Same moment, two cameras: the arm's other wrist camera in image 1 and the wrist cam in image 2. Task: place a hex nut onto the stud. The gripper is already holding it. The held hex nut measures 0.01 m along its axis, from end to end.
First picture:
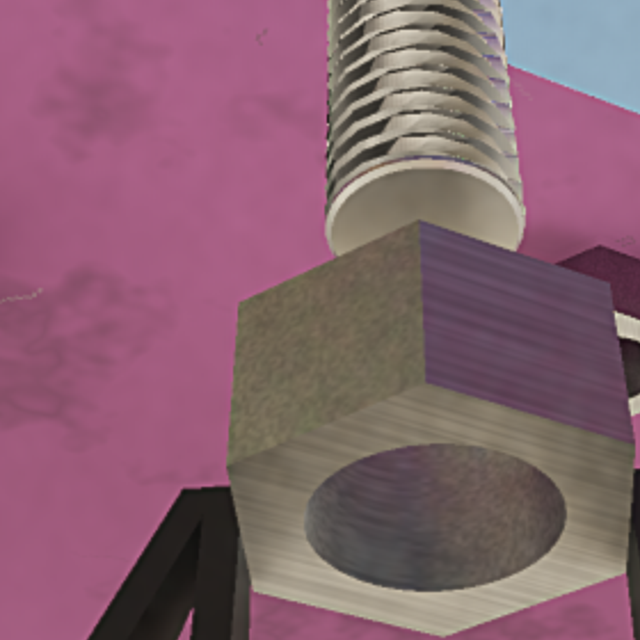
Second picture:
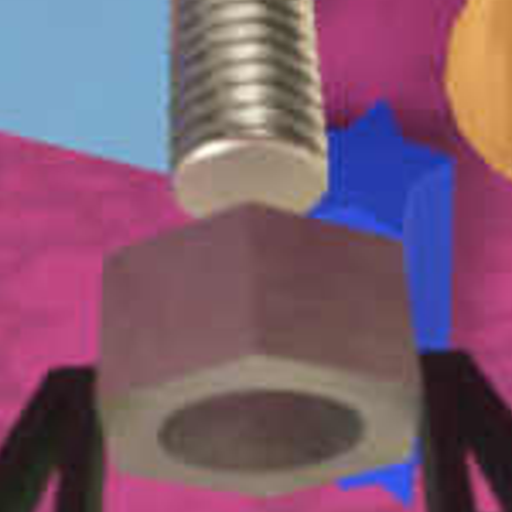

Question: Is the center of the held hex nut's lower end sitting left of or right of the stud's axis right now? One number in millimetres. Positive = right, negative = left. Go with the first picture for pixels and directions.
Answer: -0.1

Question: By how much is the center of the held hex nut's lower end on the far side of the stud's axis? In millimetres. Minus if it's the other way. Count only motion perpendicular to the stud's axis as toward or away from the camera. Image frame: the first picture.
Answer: 0.8
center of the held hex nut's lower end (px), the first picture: (428, 355)
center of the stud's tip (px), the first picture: (425, 233)
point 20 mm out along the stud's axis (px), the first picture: (438, 542)
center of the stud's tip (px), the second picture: (248, 188)
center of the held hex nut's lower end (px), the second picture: (255, 285)
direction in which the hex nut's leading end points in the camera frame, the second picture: [-0.03, -0.75, 0.66]
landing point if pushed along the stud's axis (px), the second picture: (250, 182)
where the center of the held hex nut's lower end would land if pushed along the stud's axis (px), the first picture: (423, 242)

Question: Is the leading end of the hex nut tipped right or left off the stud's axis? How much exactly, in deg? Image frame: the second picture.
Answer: 0°

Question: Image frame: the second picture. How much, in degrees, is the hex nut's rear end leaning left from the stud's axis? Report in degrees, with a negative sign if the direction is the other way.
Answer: 0
